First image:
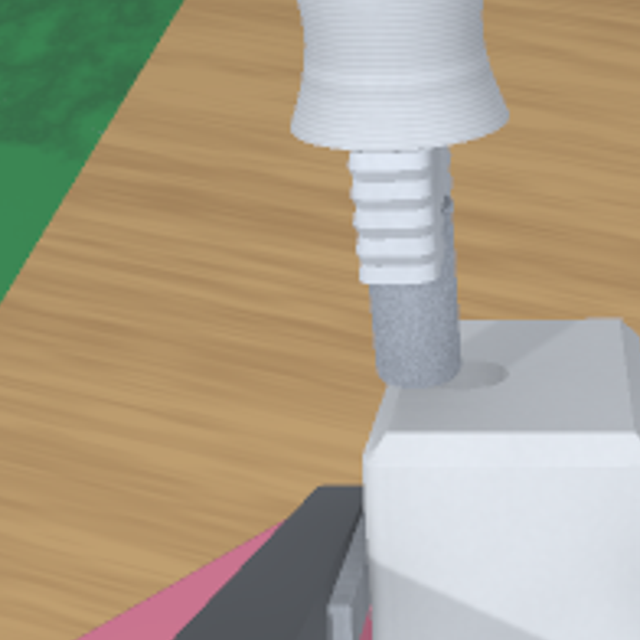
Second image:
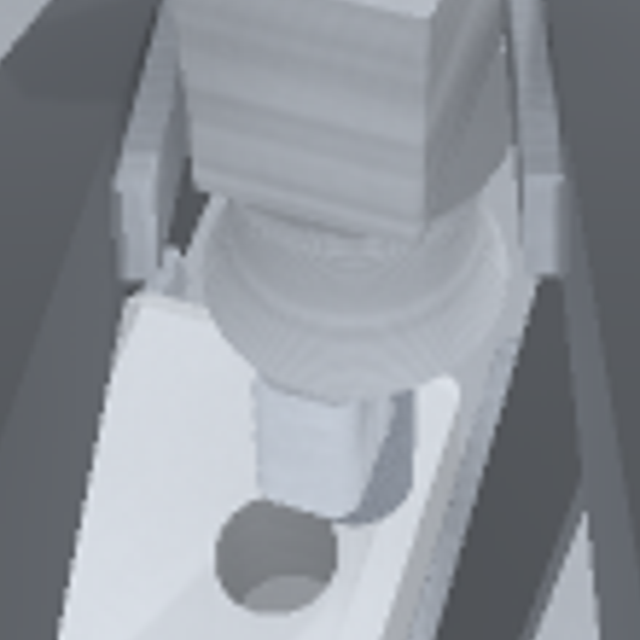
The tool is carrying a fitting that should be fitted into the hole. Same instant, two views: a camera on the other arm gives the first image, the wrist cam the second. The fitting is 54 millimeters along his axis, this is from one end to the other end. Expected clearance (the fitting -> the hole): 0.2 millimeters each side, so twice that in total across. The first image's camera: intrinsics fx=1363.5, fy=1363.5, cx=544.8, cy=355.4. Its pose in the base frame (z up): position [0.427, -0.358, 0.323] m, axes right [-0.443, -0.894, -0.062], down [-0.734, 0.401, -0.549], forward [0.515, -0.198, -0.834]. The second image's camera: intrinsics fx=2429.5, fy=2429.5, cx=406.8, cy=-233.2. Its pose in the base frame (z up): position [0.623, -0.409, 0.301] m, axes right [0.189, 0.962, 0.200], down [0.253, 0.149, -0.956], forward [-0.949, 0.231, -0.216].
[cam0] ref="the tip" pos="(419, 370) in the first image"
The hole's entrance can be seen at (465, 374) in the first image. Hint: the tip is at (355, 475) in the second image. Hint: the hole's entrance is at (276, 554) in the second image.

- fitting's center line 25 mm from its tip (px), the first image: (397, 79)
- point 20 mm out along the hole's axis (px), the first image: (458, 151)
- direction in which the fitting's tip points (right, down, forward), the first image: [0.03, 0.91, 0.42]
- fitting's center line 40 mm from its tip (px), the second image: (354, 52)
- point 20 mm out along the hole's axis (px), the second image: (249, 400)
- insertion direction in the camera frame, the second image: [0.03, 0.67, 0.74]
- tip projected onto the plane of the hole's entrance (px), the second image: (357, 492)
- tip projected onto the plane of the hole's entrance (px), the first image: (420, 395)
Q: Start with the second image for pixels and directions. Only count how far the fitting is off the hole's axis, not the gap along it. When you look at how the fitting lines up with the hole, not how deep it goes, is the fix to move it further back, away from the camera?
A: No
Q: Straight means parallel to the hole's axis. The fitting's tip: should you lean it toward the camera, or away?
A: away
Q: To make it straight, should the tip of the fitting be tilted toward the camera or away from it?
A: The tip should be tilted 4.9° away from the camera.
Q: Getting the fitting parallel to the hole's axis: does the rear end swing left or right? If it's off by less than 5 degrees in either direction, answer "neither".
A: neither
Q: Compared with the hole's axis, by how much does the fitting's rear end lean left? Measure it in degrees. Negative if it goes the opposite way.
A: -3.5
